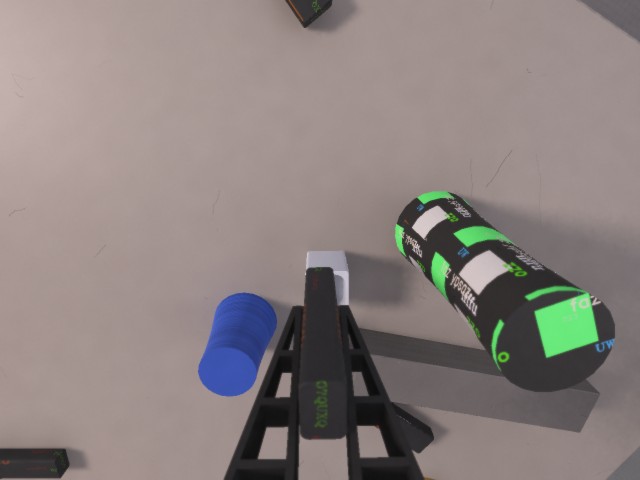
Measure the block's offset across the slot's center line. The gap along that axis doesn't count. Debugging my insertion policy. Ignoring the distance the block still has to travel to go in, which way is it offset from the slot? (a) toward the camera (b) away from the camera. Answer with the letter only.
a
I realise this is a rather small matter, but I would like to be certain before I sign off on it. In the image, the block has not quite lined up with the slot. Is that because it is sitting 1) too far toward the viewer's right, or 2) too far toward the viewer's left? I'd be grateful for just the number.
2
